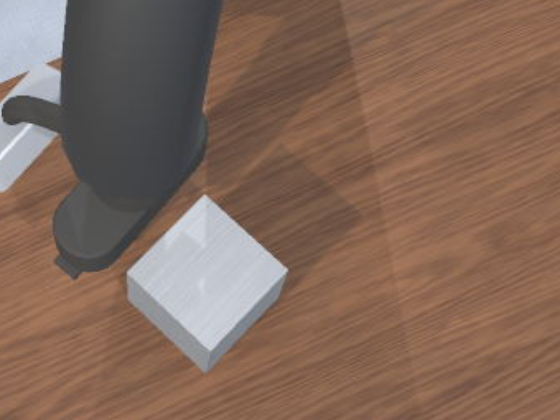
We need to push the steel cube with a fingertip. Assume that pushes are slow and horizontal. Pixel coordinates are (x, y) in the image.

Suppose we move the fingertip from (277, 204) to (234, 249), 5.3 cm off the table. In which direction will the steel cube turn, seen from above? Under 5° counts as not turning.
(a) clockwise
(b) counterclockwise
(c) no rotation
c
